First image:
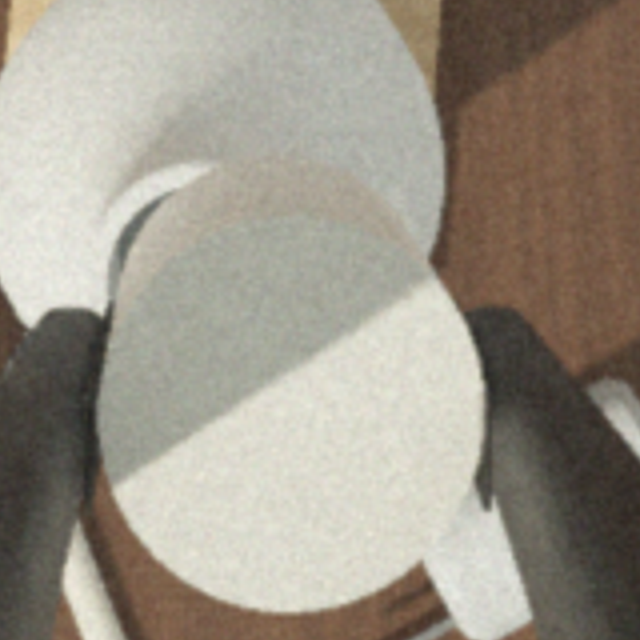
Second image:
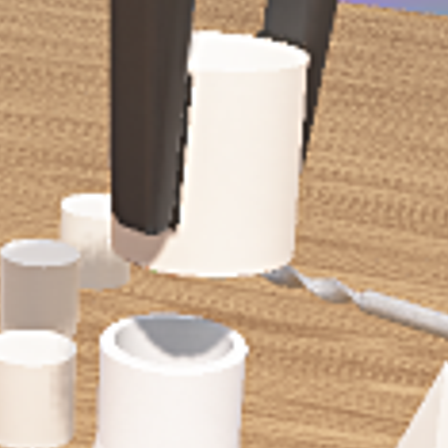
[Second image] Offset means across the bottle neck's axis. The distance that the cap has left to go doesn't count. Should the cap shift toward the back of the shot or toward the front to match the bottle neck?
Toward the front

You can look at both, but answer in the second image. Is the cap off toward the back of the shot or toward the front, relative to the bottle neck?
Toward the back

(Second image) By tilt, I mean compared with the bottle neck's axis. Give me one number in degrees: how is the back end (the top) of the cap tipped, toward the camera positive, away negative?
-2.5°

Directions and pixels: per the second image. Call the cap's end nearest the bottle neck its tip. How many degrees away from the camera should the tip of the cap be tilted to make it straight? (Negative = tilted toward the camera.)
2.5°

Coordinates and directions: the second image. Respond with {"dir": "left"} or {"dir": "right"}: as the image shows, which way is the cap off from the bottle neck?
{"dir": "right"}
